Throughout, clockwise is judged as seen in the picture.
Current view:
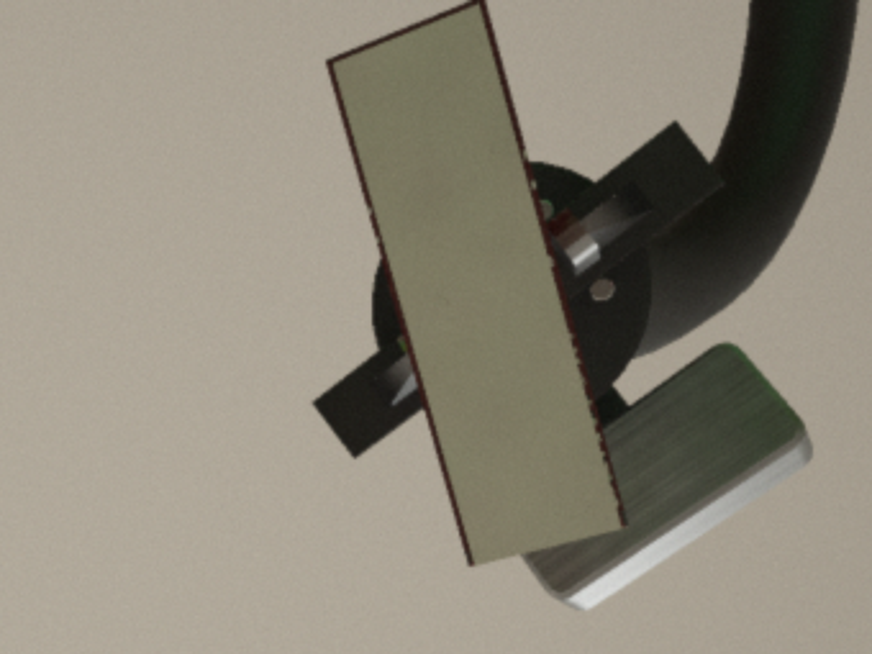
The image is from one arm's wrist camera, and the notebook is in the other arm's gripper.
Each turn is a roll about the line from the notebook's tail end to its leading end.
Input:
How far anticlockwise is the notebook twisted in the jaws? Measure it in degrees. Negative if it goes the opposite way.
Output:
-21
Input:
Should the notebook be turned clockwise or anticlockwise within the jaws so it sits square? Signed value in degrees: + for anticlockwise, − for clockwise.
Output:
21
